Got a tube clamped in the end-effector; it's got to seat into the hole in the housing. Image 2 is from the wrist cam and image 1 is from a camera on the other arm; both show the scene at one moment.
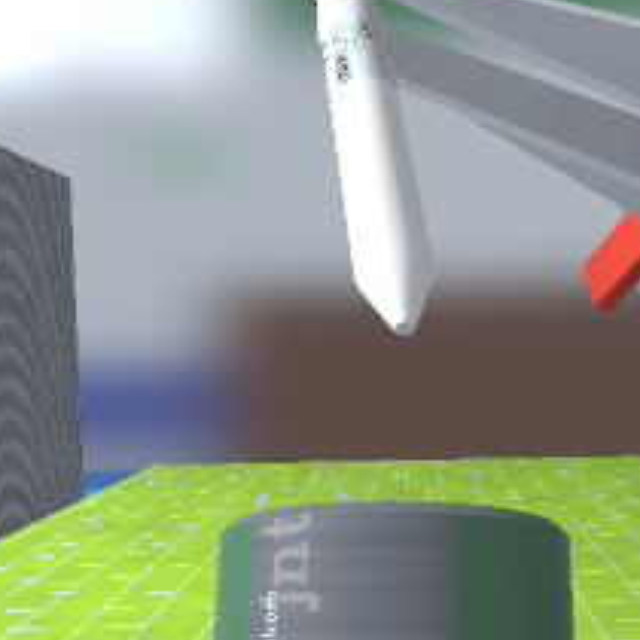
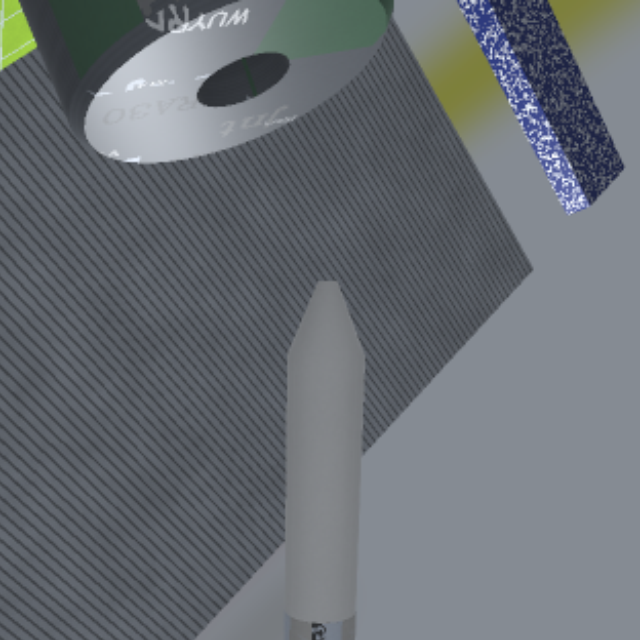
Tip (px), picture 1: (404, 328)
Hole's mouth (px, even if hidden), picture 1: (413, 531)
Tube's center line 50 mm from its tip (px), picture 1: (367, 114)
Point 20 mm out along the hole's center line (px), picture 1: (413, 391)
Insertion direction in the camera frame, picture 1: [-0.01, 0.95, -0.30]
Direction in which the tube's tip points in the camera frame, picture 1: [0.13, 0.79, -0.60]
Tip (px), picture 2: (327, 282)
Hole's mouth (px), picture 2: (243, 81)
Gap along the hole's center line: 28.4 mm
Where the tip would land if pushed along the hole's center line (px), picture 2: (260, 82)
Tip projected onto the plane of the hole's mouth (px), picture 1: (403, 527)

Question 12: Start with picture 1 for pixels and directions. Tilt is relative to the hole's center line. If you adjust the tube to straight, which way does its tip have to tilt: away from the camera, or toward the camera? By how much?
Away from the camera, 20 degrees

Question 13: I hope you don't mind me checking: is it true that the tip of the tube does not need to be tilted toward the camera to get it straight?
Yes

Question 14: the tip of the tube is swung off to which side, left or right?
right

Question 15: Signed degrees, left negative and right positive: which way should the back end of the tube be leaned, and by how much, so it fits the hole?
+8°

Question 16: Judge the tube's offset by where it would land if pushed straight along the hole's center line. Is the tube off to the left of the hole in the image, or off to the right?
It's off to the left.

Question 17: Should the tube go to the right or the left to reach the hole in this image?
The right

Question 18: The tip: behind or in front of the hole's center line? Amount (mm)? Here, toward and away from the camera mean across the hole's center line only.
In front, 3.3 mm

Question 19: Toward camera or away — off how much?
3.3 mm toward the camera.
